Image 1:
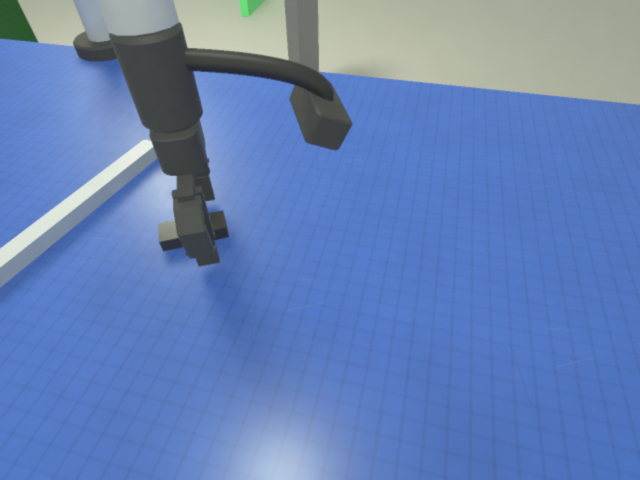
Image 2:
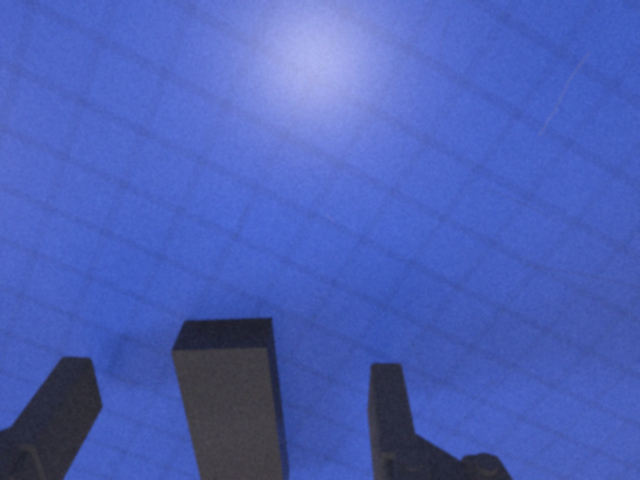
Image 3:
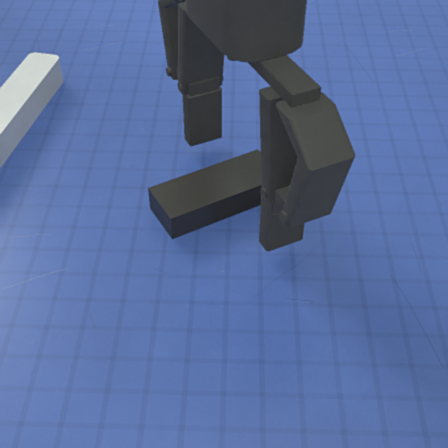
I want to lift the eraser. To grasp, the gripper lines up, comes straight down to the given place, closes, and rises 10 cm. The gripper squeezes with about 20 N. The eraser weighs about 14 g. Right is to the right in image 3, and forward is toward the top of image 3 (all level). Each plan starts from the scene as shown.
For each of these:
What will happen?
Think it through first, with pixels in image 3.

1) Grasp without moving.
Open fingertips: (206, 142) and (276, 234)
Their height above the table: 0.6 cm
Way in: clear.
The fingers overlap it by 0.7 cm from their tips.
Width at the pads: 2.4 cm
Once gripped, the pads press on it head-on.
Weight: about 14 g
Center of mass: (216, 192), 1.2 cm horizontally from the middle of where it's gripped
The pads can hold that.
Answer: It's held firmly, and lifts cleanly.

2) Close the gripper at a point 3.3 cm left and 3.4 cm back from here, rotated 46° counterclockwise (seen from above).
Open fingertips: (88, 217) and (244, 254)
Their height above the table: 0.6 cm
Way in: clear.
The fingers overlap it by 0.7 cm from their tips.
They meet a corner or a slope.
That's too steep for friction to hold.
Answer: It slips out as the fingers close.

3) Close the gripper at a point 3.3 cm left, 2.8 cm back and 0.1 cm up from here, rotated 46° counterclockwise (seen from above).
Open fingertips: (90, 206) and (244, 243)
Their height above the table: 0.7 cm
Way in: clear.
The fingers overlap it by 0.6 cm from their tips.
They meet a corner or a slope.
That's too steep for friction to hold.
Answer: It slips out as the fingers close.

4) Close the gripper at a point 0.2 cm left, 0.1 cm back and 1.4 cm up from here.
Open fingertips: (203, 121) and (274, 212)
Their height above the table: 2.0 cm
Way in: clear.
Between the pads: nothing. They close 0.7 cm short of it.
Answer: The fingers miss it, and close on air.

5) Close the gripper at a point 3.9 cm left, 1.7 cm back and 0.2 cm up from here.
Open fingertips: (125, 161) and (185, 260)
Their height above the table: 0.8 cm
Way in: clear.
The fingers overlap it by 0.5 cm from their tips.
Width at the pads: 2.3 cm
Once gripped, the pads press on it head-on.
Weight: about 14 g
Center of mass: (216, 192), 2.7 cm horizontally from the middle of where it's gripped
The pads can hold that.
Answer: It's held firmly, and lifts cleanly.

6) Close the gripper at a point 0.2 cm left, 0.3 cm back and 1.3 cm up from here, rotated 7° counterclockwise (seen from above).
Open fingertips: (192, 128) and (281, 213)
Their height above the table: 1.9 cm
Way in: clear.
Between the pads: nothing. They close 0.6 cm short of it.
Answer: The fingers miss it, and close on air.
